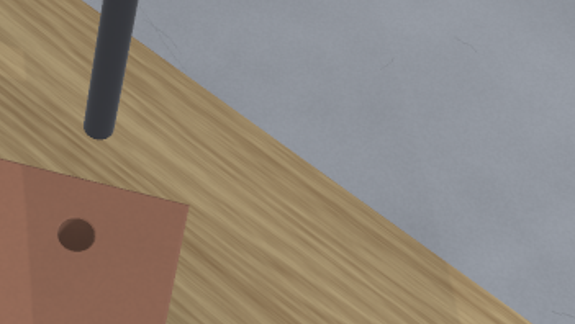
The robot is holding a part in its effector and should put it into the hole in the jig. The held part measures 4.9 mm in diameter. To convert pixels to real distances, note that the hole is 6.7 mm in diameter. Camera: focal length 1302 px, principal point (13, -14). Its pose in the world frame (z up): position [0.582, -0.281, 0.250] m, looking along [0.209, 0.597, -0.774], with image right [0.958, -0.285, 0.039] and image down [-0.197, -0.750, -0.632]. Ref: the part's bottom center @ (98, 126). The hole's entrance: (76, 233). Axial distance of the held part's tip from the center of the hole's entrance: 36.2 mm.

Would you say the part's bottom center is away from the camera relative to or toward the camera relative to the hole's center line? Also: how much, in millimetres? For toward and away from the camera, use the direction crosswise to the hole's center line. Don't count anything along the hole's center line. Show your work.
Bottom at (98, 126), hole at (76, 233)
Gap along the axis ≈ 36.2 mm
Pushed straight in, it lands at (80, 237)
Its miss has a component of 2.5 px toward the camera
Scale that way ≈ 4.96 px/mm
Offset = 2.5 / 4.96 = 0.5 mm
Answer: Toward, 0.5 mm
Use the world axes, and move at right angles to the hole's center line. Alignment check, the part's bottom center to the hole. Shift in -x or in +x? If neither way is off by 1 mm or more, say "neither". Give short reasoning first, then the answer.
Move right ≈ -0.9 mm, along [0.89, -0.45, 0.00]
Move away from the camera ≈ 0.5 mm, along [0.45, 0.89, 0.00]
x: -0.9 × 0.89 + 0.5 × 0.45 = -0.6 mm
Answer: neither
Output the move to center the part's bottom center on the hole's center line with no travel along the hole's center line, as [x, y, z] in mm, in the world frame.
[-0.6, 0.9, 0.0]
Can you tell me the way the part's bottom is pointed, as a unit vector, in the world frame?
[-0.01, 0.00, -1.00]
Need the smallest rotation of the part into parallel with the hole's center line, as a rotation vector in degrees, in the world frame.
[0, 0, 0]
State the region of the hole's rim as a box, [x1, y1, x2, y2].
[57, 217, 94, 250]
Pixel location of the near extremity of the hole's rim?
(73, 250)
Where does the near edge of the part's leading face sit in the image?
(96, 139)
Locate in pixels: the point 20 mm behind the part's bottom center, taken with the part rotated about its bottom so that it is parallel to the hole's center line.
(111, 51)
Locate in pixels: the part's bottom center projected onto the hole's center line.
(93, 123)
